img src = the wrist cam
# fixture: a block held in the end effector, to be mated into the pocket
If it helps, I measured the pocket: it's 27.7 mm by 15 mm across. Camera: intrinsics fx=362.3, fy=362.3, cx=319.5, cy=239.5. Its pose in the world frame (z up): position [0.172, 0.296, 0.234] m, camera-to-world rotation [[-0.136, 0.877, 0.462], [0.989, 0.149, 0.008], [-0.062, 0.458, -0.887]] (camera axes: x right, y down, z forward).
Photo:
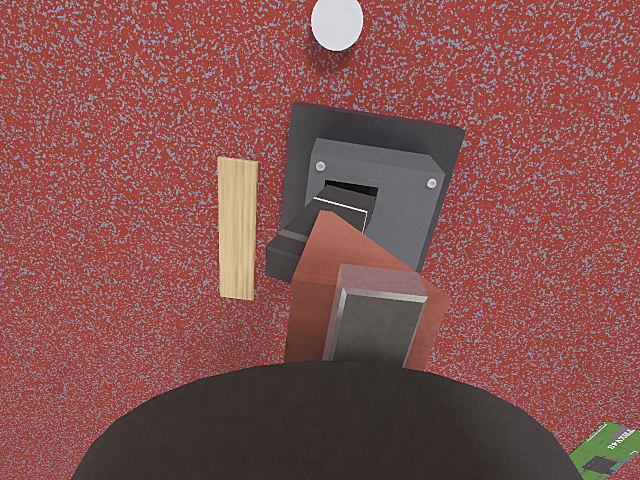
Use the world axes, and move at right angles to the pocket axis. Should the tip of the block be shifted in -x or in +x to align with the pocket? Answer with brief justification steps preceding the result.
Move right ≈ 0.1 mm, along [-0.20, 0.98, 0.00]
Move away from the camera ≈ -1.1 mm, along [0.98, 0.20, 0.00]
x: 0.1 × -0.2 + -1.1 × 0.98 = -1.1 mm
Final answer: -x
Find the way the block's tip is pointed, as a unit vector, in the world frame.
[-0.06, 0.28, -0.96]
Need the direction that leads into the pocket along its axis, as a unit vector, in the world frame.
[0.00, 0.00, -1.00]
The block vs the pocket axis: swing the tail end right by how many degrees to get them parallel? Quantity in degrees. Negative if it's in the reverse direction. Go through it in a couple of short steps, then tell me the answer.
Tip at x=349, y=201
10 mm back along its center line: x=343, y=209
If it were straight, that would be at x=349, y=209
The difference has a component of 5.8 px left
At about 2.04 px/mm, that's 5.8 / 2.04 = 2.8 mm
Its tail end leans asin(2.8 / 10) = 16° that way, so its tip points right
Final answer: 16
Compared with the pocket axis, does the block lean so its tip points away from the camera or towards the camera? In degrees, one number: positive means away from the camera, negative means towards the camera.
0
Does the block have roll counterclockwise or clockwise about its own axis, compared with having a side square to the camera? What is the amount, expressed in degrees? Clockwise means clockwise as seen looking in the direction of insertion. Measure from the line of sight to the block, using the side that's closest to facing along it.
24° counterclockwise
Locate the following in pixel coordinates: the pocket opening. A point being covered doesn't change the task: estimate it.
x=349, y=197
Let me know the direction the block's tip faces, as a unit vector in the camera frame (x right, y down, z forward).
[0.34, -0.45, 0.82]
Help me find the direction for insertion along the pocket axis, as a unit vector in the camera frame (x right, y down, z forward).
[0.06, -0.46, 0.89]
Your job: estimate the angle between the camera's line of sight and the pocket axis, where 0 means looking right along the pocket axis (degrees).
21
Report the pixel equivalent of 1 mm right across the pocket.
1.9
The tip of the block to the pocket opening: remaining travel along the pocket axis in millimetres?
3.9 mm
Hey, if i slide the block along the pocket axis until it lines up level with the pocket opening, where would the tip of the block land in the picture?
x=349, y=199
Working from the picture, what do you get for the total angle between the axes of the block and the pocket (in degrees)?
17
